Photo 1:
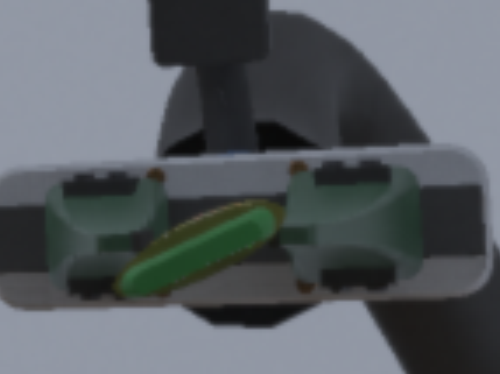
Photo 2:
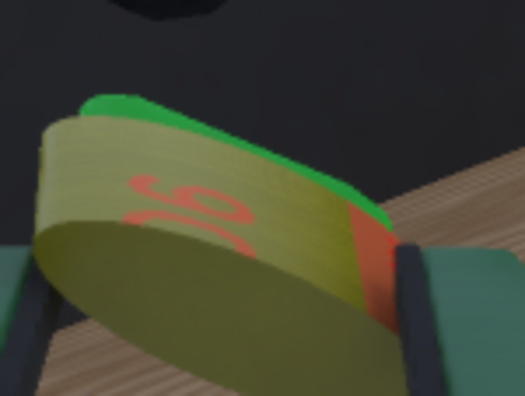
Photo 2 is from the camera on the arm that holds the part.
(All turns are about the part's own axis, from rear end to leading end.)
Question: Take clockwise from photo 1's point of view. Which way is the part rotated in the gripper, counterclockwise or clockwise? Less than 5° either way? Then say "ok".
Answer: Counterclockwise
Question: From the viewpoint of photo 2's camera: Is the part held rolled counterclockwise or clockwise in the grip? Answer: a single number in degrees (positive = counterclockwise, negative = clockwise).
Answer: -24
